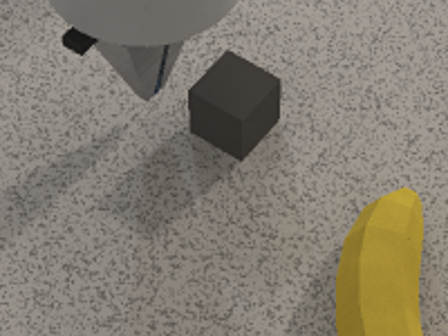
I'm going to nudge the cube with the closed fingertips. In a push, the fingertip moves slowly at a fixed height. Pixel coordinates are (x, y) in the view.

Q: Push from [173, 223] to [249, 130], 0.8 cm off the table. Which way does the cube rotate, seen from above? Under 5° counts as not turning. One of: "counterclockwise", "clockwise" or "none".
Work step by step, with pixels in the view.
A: In the view, it goes mostly up.
The center of mass is at [234, 105]. Projected to the push's height, it's at [234, 113].
The push's line passes right of the center of mass.
Pushing up, right of the center of mass, turns it counterclockwise.
Answer: counterclockwise
